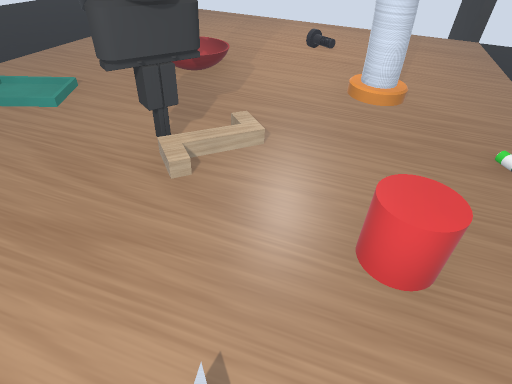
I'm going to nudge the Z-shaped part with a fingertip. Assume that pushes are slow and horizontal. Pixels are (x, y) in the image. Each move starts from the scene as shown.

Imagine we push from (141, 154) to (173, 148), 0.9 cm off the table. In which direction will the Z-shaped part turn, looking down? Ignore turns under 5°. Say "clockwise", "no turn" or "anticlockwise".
no turn

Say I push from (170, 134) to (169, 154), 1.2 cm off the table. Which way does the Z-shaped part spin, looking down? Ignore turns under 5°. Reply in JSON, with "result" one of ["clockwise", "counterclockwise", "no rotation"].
{"result": "counterclockwise"}

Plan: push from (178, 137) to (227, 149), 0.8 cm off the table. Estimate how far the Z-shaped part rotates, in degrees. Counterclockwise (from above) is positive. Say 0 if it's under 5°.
35

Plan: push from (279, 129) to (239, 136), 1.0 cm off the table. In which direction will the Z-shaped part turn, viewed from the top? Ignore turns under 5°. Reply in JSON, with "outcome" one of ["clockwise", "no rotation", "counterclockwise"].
{"outcome": "no rotation"}

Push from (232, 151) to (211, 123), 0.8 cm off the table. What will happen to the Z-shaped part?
It slides, and turns counterclockwise by about 40° (seen from above).

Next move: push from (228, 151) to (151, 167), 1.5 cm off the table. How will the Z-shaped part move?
It slides, and turns clockwise by about 15° (seen from above).

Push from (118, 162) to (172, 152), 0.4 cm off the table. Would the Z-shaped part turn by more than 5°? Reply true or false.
false
